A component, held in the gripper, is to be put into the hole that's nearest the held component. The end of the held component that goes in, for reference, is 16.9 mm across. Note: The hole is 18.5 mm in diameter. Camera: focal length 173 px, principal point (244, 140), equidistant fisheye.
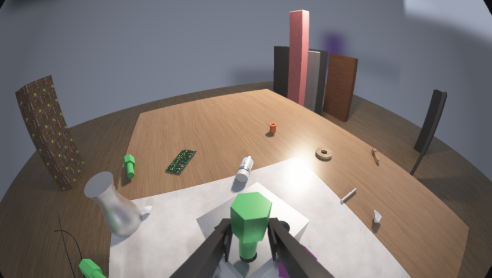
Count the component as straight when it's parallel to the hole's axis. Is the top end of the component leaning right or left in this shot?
Right.
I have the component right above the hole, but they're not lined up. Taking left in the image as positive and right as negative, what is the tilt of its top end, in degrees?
-4°
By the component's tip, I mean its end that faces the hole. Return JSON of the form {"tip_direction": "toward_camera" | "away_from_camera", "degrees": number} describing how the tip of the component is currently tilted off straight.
{"tip_direction": "toward_camera", "degrees": 6}
